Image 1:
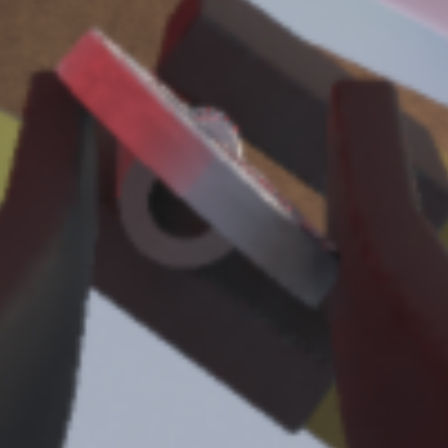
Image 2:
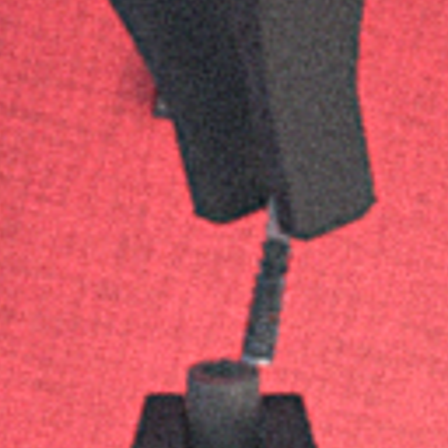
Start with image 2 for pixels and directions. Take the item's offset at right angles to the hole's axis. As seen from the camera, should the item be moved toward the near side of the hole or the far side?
near
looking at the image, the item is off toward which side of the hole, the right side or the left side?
the right side
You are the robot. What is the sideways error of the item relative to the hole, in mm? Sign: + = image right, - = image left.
+5 mm
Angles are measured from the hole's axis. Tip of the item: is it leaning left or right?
Left.
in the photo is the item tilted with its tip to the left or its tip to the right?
left
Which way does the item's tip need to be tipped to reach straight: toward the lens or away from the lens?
Away from the lens, by 11°.
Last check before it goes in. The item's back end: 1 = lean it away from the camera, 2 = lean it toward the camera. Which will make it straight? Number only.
2
